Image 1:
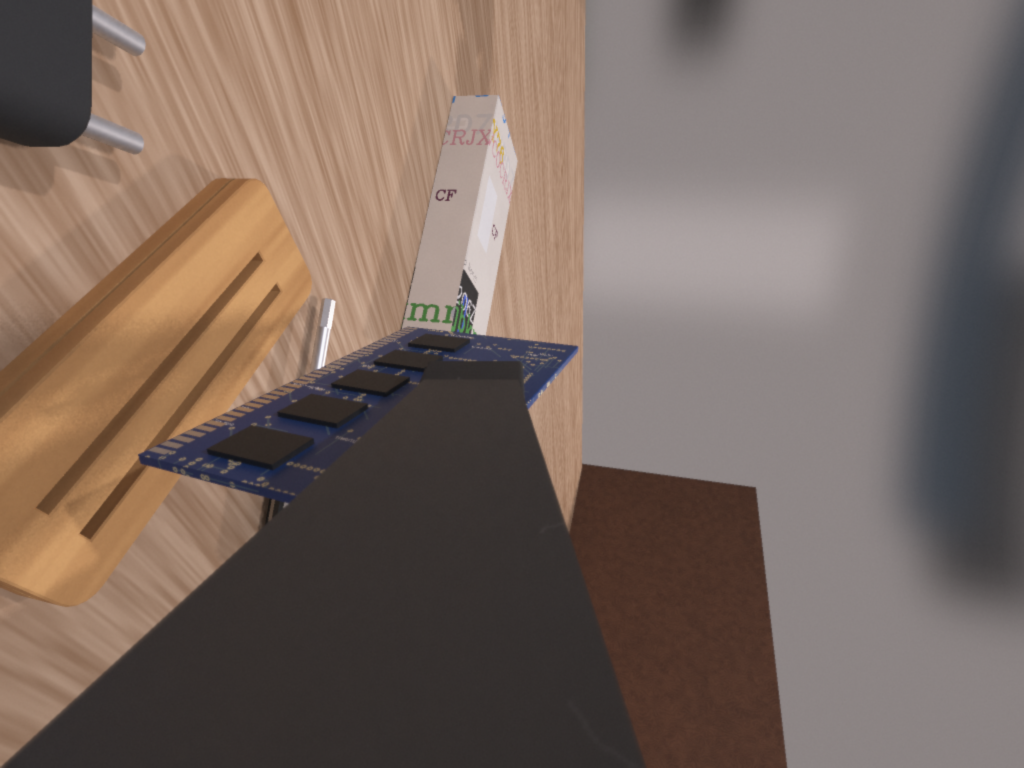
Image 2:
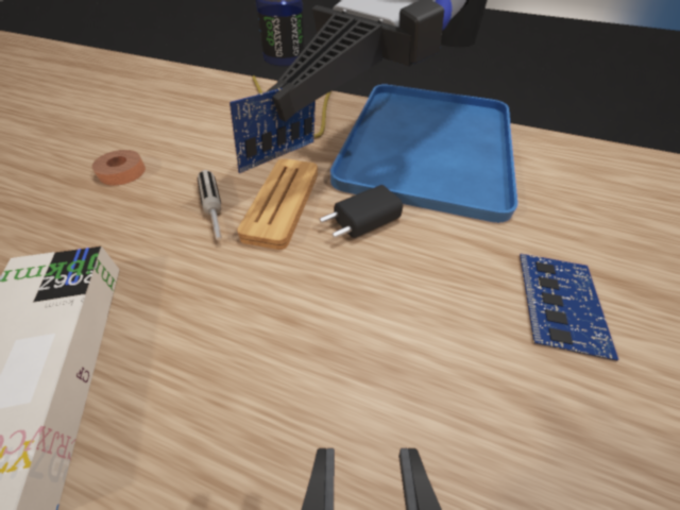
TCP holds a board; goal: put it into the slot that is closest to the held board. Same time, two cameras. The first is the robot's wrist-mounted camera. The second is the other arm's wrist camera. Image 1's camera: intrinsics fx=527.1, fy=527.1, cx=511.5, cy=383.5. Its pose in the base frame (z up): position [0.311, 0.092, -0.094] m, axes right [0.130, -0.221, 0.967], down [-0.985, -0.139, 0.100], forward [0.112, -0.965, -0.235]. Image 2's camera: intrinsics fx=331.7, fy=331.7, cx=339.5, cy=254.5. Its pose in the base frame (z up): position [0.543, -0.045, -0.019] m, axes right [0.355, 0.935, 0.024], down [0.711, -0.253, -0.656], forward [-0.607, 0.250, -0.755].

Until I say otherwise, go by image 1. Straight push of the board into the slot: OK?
Not yet. Tilt the board's back end 2° up in the image and 6° away from the camera, pivoting on its leading end. Twist it 28° counterclockwise, as seen from its back end. Then slide it straight in.
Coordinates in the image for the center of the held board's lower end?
[311, 375]
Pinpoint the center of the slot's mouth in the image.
[174, 359]
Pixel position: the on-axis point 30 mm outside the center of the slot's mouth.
[288, 371]
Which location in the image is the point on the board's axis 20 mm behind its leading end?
[392, 388]
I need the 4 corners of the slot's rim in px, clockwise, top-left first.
[258, 252], [263, 261], [51, 513], [38, 506]
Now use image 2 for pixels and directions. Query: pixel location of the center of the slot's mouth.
[284, 193]
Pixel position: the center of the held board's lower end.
[279, 156]
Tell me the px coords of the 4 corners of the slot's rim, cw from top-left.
[295, 167], [298, 168], [270, 224], [267, 223]
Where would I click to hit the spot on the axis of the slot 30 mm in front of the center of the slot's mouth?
[280, 162]
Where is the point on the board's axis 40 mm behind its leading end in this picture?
[277, 102]
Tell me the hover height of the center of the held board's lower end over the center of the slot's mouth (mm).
35 mm
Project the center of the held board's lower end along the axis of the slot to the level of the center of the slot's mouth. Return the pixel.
[284, 193]
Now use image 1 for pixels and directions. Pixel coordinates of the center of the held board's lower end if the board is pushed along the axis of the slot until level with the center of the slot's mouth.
[175, 360]
